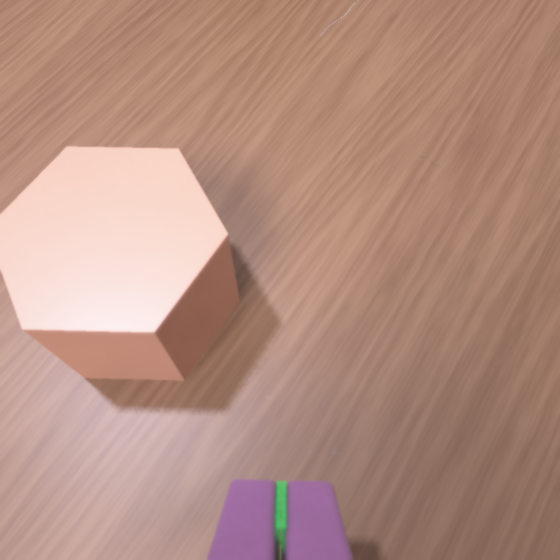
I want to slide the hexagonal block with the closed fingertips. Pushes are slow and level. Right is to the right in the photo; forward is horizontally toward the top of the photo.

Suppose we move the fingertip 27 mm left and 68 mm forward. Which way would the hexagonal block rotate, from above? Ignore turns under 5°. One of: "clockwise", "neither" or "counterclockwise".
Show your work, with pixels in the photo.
The push goes from (281, 514) to (180, 236).
In the photo, it goes mostly up.
The center of mass is at (128, 269). Projected to the push's height, it's at (112, 241).
The push's line passes right of the center of mass.
Pushing up, right of the center of mass, turns it counterclockwise.
Answer: counterclockwise

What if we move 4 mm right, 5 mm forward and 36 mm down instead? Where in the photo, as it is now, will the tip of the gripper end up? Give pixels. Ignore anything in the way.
(297, 497)

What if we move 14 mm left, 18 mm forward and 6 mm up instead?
(216, 420)
